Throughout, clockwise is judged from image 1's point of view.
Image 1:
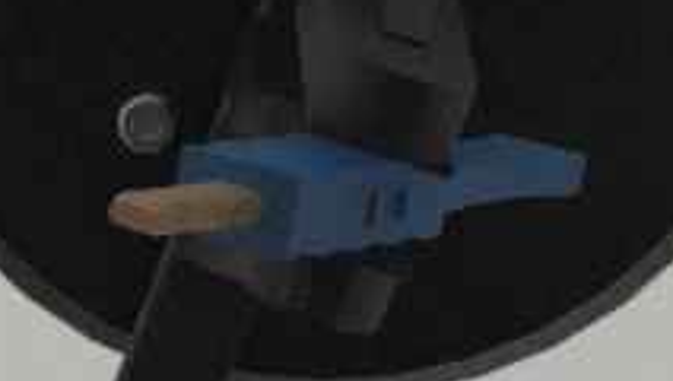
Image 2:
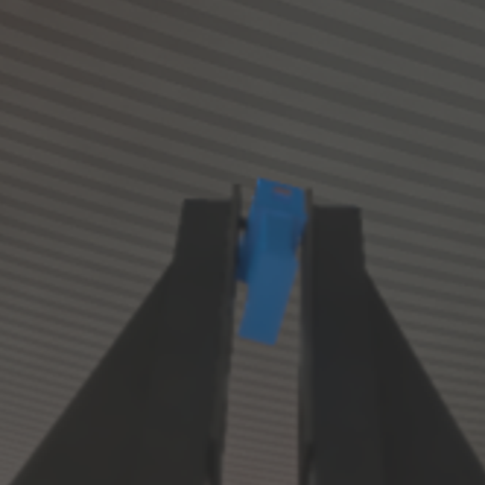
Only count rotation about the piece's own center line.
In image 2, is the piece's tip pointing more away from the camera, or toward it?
Away
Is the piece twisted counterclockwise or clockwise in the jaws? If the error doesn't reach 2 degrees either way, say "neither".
Counterclockwise
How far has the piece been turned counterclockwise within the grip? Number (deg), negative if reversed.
13
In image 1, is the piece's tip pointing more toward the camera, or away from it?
Toward
